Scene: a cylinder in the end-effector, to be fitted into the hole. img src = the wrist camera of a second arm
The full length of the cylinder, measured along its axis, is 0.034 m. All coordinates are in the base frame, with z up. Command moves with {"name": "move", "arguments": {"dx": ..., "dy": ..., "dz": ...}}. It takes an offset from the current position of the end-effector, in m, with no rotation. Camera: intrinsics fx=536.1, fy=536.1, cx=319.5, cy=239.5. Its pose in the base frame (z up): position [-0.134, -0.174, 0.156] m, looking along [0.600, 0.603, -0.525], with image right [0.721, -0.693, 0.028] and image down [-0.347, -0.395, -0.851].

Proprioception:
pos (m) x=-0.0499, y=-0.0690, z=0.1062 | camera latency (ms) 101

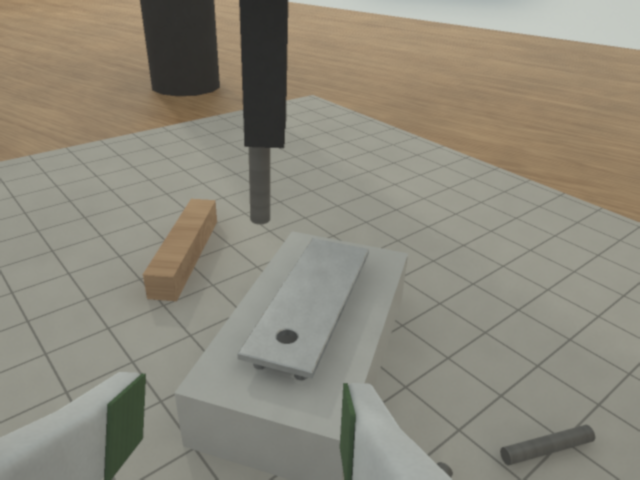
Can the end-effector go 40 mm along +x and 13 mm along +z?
{"name": "move", "arguments": {"dx": 0.0400, "dy": 0.0000, "dz": 0.0130}}
